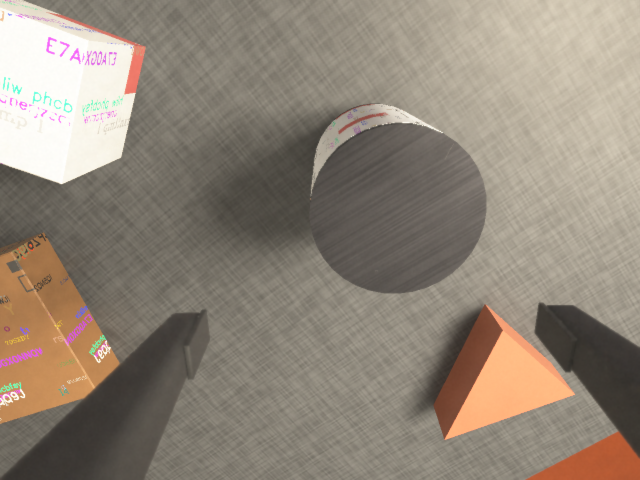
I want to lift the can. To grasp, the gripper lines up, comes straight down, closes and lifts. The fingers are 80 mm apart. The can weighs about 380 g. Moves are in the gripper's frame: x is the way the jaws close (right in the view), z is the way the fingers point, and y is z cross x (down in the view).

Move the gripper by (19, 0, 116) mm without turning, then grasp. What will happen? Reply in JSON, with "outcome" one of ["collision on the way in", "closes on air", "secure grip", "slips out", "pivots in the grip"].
{"outcome": "secure grip"}

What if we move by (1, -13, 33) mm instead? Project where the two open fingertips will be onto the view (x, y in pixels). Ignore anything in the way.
(233, 232) and (500, 226)

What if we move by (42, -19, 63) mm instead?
(361, 184) and (589, 178)
